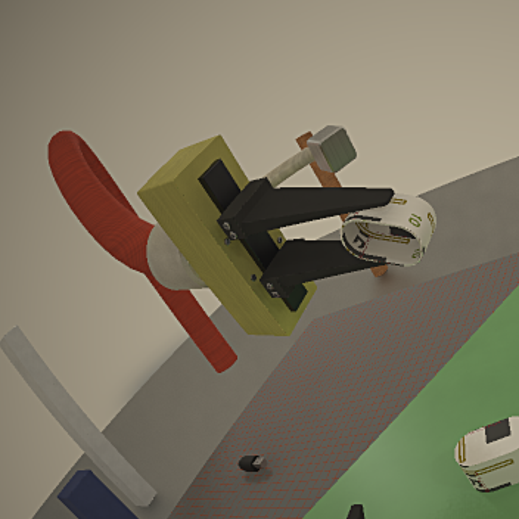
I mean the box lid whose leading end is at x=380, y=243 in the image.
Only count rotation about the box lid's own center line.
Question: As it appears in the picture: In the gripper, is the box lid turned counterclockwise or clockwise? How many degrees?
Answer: clockwise, 17.6 degrees
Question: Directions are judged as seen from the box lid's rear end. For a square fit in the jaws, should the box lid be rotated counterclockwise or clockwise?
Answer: clockwise
